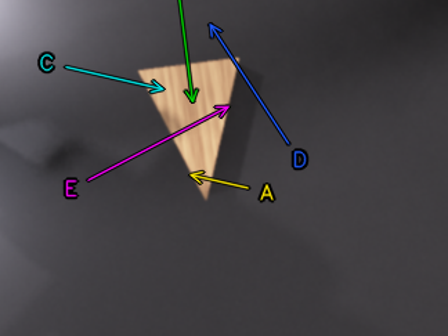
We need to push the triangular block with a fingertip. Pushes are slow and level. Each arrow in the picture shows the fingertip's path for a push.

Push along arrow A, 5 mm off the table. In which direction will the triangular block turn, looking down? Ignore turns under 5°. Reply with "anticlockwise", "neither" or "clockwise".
clockwise

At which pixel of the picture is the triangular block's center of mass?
[195, 110]

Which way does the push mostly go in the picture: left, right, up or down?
left

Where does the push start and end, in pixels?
From [248, 188] to [191, 175]
